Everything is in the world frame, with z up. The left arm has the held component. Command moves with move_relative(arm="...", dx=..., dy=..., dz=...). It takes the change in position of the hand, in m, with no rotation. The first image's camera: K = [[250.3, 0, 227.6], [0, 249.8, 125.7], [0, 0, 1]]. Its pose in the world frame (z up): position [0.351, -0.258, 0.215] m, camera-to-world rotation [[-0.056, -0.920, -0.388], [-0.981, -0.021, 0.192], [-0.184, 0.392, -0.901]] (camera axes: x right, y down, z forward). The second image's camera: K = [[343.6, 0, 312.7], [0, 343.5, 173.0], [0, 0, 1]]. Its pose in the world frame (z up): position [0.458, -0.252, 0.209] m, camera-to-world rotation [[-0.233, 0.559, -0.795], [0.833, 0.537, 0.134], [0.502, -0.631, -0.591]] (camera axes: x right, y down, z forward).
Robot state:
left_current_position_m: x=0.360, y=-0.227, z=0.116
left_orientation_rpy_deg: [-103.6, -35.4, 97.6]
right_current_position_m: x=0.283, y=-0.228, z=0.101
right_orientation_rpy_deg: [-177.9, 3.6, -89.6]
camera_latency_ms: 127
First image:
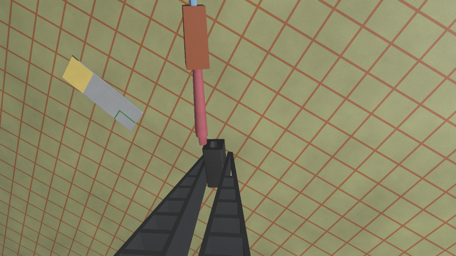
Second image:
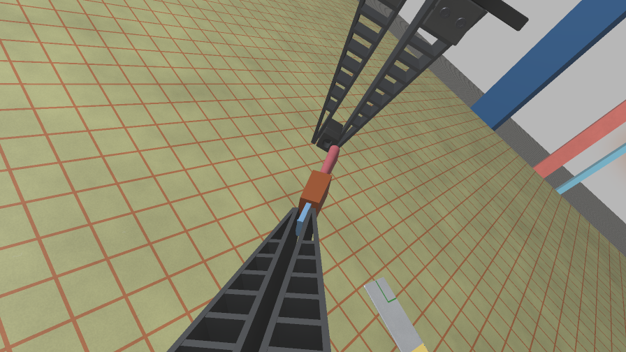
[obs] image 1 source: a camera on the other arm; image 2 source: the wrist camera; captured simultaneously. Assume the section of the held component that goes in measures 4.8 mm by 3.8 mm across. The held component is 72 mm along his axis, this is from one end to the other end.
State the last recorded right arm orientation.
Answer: [-177.9, 3.6, -89.6]
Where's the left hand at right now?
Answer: x=0.360, y=-0.227, z=0.116
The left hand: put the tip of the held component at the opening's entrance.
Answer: move_relative(arm="left", dx=0.000, dy=-0.006, dz=0.000)
